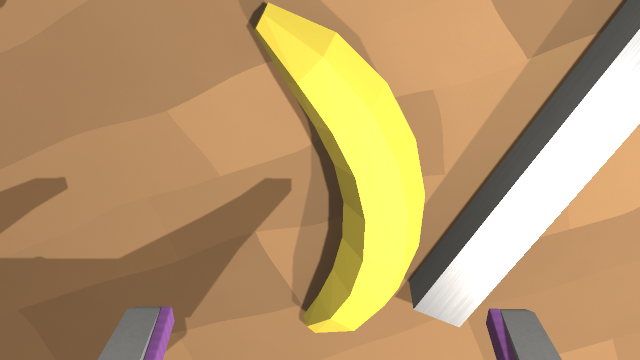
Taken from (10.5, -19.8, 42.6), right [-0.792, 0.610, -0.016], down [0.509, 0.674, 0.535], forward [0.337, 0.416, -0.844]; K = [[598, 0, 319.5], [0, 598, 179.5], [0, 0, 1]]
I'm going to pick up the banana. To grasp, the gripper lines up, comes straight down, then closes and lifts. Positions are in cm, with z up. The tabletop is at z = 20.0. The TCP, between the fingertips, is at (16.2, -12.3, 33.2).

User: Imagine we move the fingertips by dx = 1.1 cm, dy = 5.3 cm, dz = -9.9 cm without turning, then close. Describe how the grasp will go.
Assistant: The fingers miss it, and close on air.
